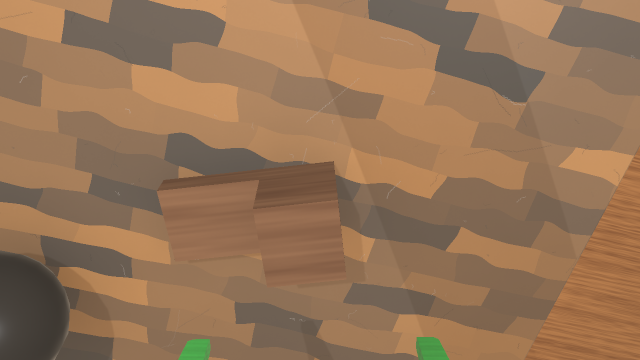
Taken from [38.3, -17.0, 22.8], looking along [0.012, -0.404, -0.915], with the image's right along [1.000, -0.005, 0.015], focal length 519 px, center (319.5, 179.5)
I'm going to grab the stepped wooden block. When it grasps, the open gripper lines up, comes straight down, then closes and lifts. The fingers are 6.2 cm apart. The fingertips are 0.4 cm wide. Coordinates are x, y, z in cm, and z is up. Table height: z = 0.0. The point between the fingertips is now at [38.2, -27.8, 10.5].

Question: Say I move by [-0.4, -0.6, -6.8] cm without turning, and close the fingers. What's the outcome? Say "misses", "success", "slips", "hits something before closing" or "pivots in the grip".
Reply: success
